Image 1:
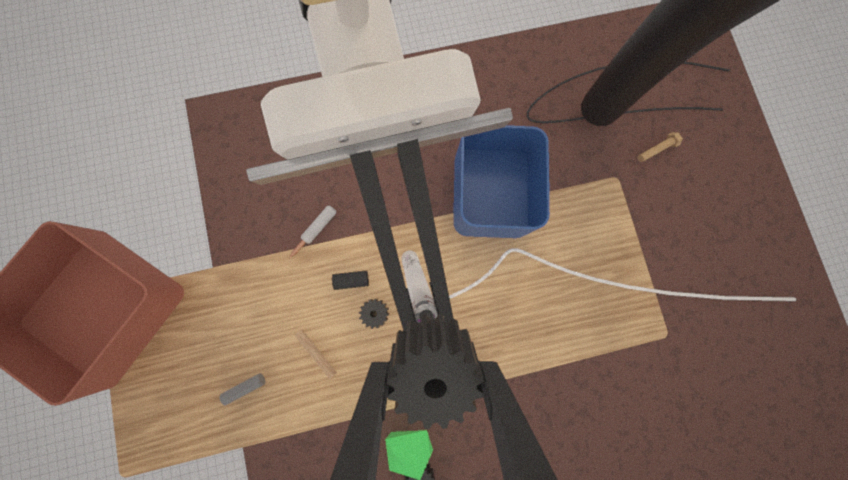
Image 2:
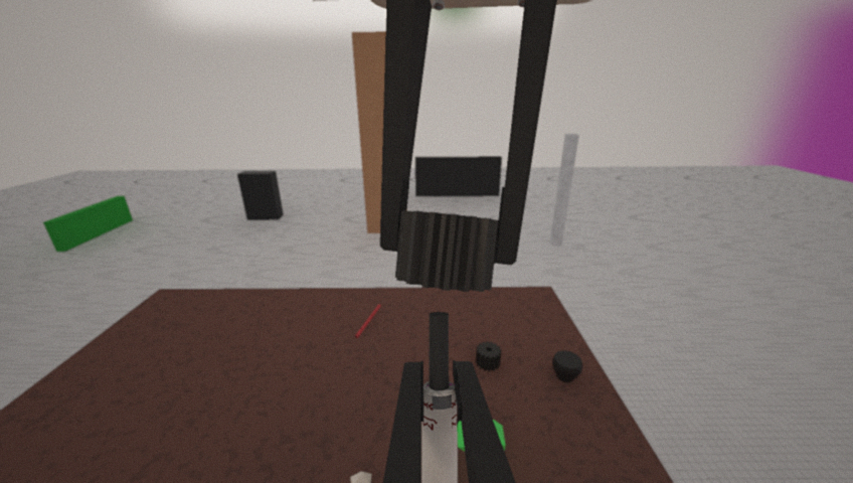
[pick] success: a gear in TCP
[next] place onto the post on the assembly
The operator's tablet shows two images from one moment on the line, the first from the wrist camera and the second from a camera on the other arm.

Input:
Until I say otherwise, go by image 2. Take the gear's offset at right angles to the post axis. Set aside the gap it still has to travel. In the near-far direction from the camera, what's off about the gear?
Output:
It's too near the camera.

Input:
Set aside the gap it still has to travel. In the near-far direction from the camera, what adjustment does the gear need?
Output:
Move it farther from the camera.

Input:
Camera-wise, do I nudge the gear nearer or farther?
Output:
farther

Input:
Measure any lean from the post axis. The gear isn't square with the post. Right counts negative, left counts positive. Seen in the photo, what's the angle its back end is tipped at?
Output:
-6.3°

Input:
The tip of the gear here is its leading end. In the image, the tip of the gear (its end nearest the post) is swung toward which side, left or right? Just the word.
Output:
left

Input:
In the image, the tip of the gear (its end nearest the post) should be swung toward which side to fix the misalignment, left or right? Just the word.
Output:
right

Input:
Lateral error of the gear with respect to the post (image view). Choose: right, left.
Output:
Right

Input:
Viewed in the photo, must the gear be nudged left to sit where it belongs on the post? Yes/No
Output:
Yes
